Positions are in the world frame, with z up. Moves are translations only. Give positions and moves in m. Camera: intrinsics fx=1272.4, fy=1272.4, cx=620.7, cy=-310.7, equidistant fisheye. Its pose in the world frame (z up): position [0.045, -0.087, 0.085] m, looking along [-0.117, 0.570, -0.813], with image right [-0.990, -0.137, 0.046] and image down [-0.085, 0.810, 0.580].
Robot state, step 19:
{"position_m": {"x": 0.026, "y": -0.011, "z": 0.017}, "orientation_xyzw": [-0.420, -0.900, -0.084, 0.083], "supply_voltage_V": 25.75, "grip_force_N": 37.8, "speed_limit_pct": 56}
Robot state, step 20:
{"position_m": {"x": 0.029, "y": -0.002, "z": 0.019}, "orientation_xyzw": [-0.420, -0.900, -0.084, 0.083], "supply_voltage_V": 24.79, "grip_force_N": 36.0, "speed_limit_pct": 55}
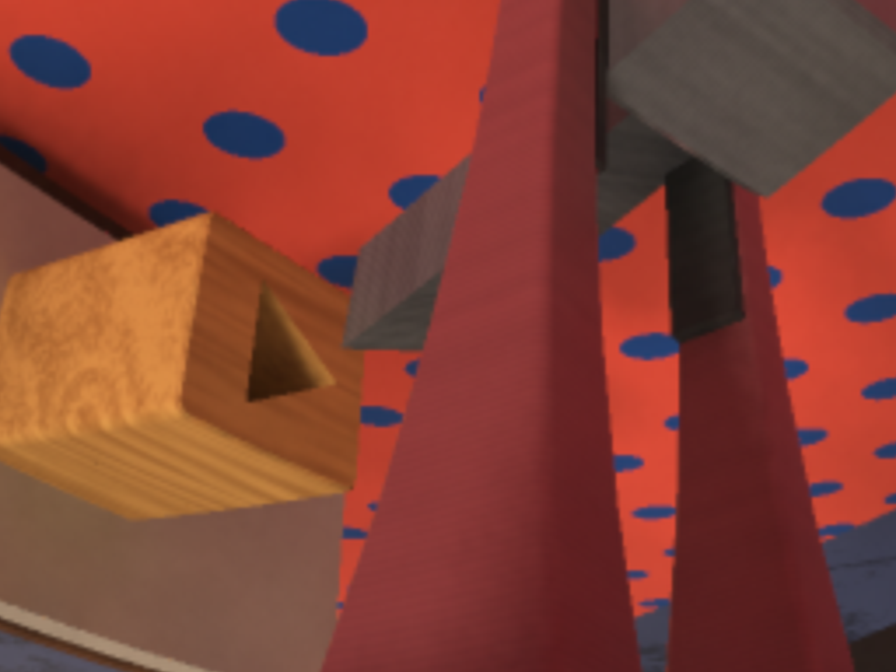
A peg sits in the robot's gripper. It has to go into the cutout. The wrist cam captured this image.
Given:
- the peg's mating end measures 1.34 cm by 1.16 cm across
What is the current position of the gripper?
{"x": 0.029, "y": -0.002, "z": 0.019}
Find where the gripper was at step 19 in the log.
{"x": 0.026, "y": -0.011, "z": 0.017}
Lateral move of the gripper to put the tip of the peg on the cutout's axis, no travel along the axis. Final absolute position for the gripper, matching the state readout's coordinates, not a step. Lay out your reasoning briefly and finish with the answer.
Now at {"x": 0.029, "y": -0.002, "z": 0.019}
Move by {"x": 0.000, "y": 0.000, "z": 0.001}
x: 0.029 + 0.000 = 0.029
y: -0.002 + 0.000 = -0.002
z: 0.019 + 0.001 = 0.020
Answer: {"x": 0.029, "y": -0.002, "z": 0.020}
